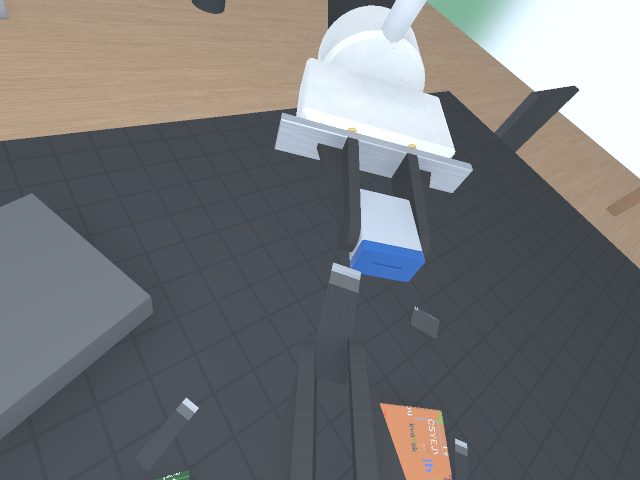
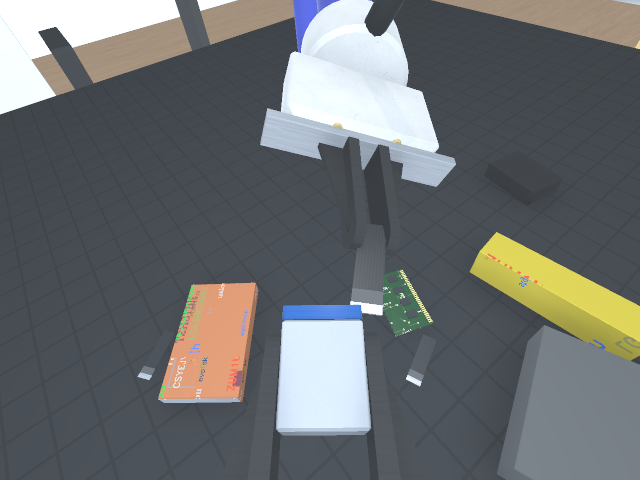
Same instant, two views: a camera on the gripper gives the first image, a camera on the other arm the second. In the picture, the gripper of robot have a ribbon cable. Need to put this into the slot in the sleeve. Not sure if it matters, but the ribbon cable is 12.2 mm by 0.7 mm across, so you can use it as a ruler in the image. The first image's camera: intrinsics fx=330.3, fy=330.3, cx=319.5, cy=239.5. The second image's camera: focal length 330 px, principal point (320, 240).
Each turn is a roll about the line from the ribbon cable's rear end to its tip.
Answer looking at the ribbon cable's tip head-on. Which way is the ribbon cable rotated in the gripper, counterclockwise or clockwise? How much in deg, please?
19° counterclockwise
